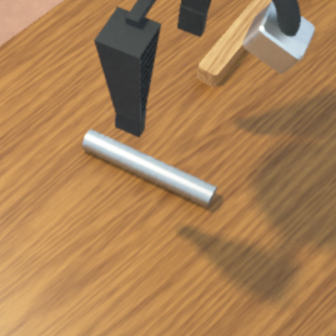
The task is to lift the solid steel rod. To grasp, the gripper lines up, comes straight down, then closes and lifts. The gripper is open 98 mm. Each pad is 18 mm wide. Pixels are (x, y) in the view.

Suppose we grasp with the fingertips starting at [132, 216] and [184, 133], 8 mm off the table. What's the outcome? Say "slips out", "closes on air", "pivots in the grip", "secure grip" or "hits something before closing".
secure grip
